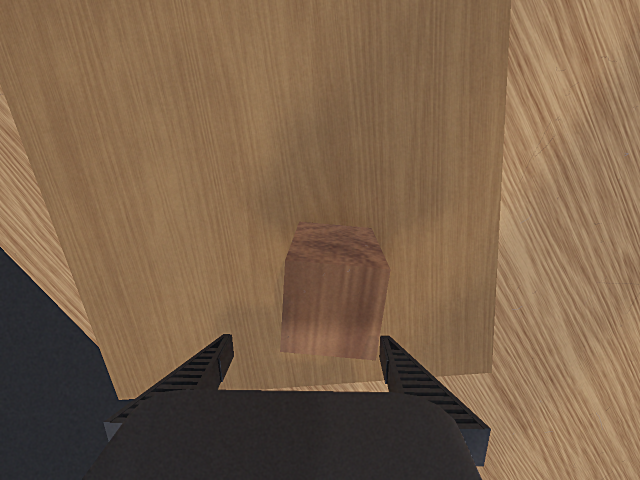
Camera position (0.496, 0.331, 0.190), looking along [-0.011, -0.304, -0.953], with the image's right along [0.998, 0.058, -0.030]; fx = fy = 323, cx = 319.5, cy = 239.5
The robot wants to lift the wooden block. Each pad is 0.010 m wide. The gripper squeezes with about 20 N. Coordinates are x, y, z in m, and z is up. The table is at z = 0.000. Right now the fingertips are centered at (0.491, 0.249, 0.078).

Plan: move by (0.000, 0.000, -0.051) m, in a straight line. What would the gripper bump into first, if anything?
The wooden block

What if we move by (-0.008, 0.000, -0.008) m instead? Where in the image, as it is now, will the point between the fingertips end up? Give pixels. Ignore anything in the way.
(289, 332)

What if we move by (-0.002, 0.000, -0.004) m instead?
(302, 339)
